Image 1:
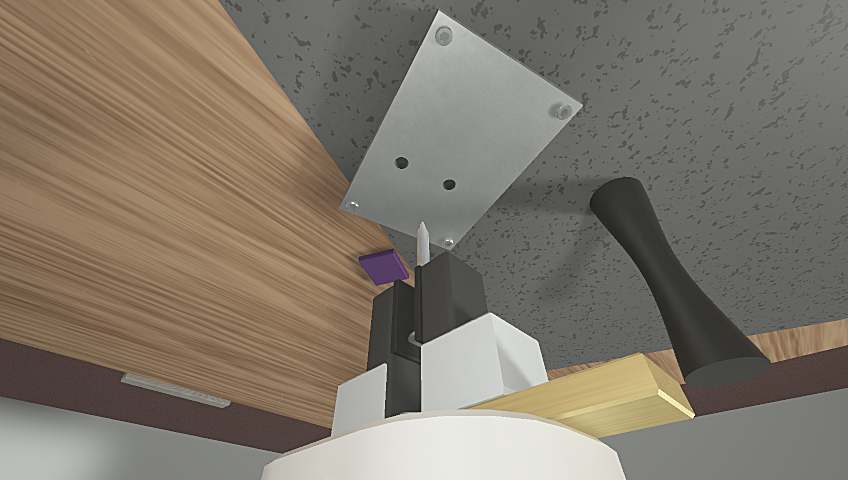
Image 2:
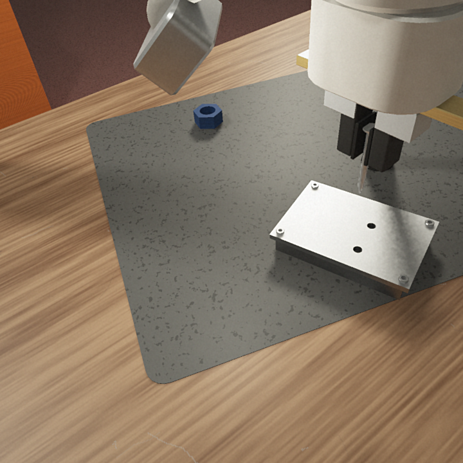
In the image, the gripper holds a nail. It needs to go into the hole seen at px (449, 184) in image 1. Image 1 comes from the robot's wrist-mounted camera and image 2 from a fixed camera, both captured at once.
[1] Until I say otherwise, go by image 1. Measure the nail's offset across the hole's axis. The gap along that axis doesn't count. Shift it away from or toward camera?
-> Away
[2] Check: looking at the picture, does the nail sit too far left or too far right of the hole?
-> Too far left
